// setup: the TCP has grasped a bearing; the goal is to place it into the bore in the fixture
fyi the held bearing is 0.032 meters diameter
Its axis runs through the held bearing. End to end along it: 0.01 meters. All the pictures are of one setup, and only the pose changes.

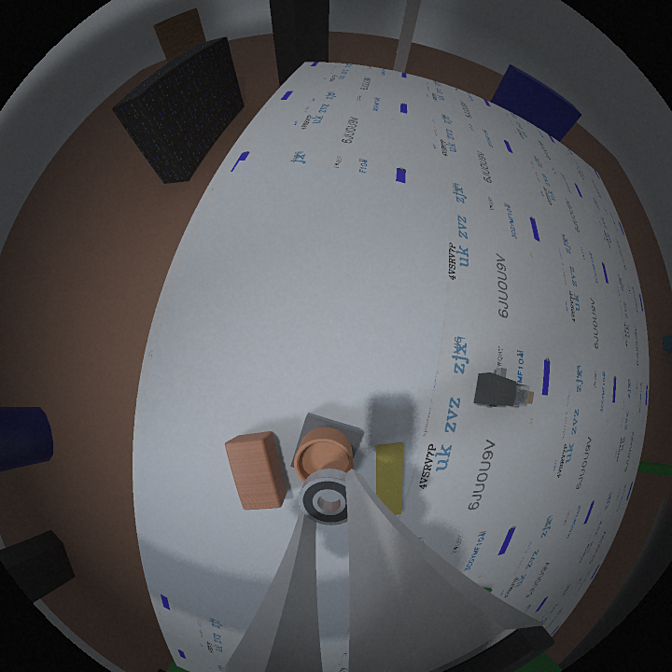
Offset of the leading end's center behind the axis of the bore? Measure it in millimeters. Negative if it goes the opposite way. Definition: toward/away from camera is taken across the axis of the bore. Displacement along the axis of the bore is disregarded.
+4.6
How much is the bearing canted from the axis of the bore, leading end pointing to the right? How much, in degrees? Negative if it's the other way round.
+3
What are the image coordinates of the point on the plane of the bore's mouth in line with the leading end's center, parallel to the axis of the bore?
(332, 472)
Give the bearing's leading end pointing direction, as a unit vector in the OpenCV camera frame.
[0.07, 0.08, 0.99]

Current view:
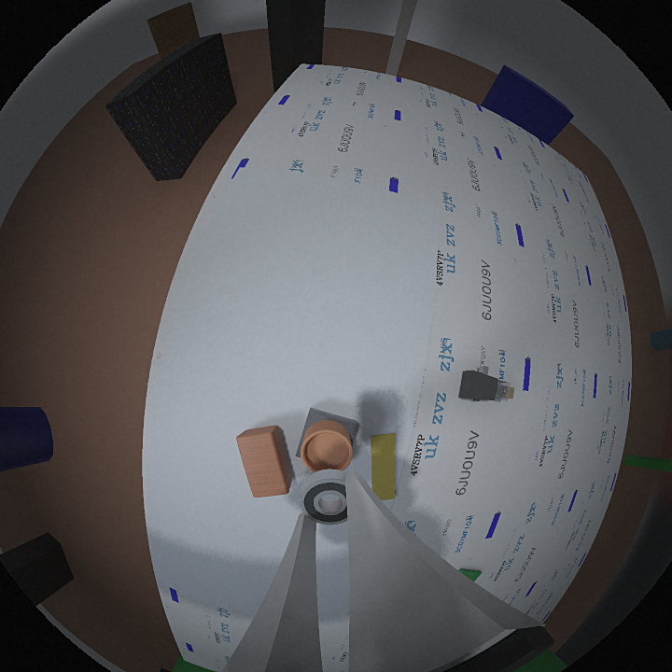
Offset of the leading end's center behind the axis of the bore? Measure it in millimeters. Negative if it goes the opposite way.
+2.0
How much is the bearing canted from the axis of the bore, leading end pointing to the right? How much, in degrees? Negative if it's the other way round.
0
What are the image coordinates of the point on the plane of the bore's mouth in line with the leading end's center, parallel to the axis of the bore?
(329, 456)
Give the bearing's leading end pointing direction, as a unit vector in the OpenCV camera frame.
[-0.03, 0.03, 1.00]
